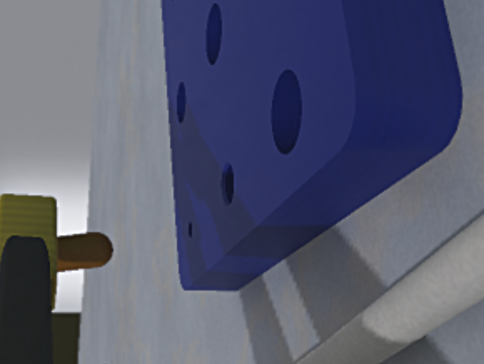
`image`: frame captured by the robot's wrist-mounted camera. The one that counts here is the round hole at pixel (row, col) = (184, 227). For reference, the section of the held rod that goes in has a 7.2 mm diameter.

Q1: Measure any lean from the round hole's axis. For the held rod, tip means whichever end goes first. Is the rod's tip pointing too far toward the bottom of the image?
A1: No

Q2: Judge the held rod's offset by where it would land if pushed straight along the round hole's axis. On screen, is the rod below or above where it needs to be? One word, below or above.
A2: below

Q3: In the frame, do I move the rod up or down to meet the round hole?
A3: up
